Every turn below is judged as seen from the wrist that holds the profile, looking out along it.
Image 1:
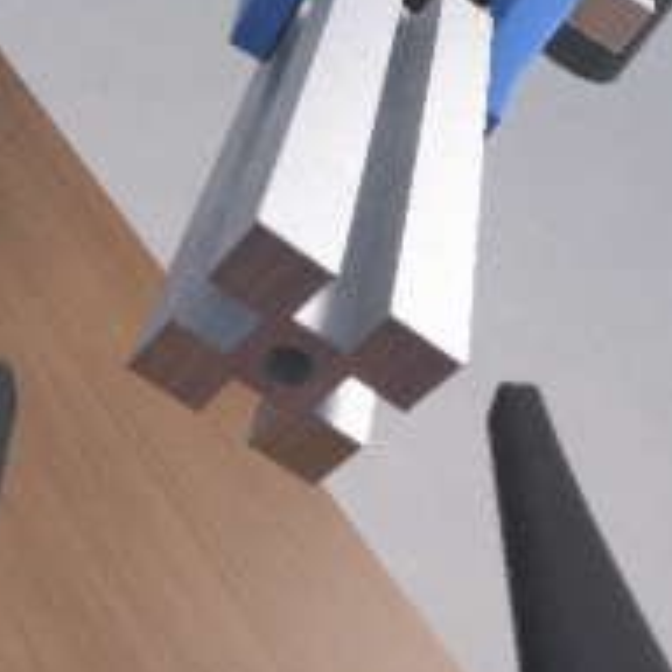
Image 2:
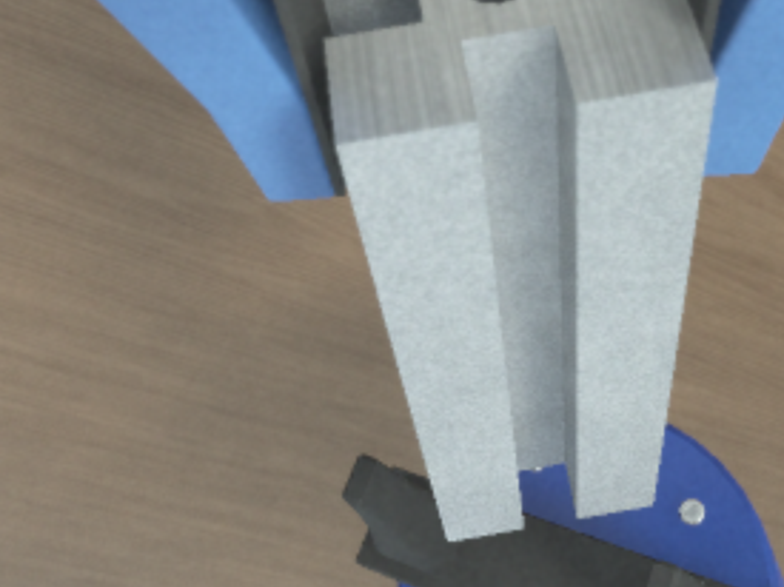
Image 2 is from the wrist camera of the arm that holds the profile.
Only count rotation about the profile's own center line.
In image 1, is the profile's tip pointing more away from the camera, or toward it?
toward
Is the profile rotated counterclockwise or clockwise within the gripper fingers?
counterclockwise
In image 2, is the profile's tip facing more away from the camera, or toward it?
away
